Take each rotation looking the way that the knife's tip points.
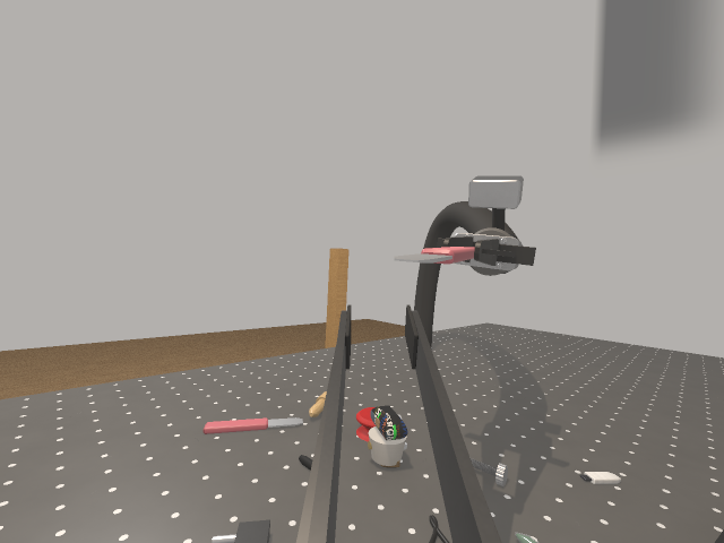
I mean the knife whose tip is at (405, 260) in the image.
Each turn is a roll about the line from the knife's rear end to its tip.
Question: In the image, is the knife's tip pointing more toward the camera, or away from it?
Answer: Toward
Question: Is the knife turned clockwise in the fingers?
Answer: Yes
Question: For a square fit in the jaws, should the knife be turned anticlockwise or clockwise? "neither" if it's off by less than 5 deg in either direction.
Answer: neither
